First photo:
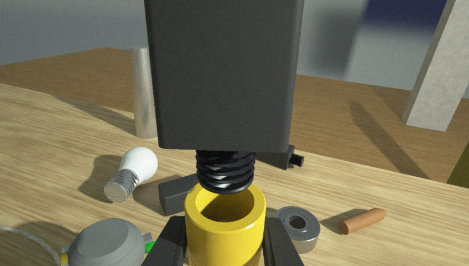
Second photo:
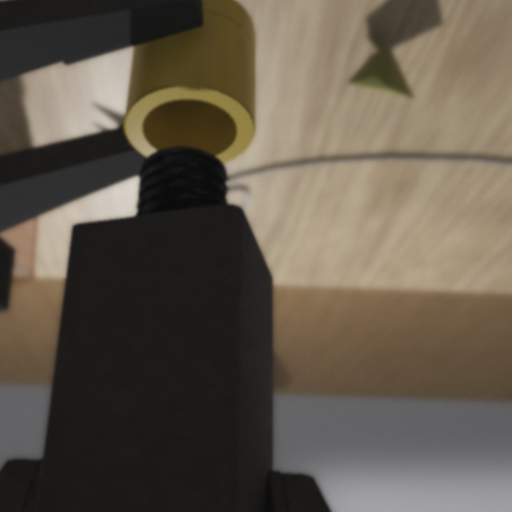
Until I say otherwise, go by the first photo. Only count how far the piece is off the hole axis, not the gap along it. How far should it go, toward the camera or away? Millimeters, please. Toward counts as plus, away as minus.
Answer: -0.7 mm
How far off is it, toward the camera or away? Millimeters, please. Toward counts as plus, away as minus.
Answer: +0.7 mm
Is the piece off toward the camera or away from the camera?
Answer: toward the camera
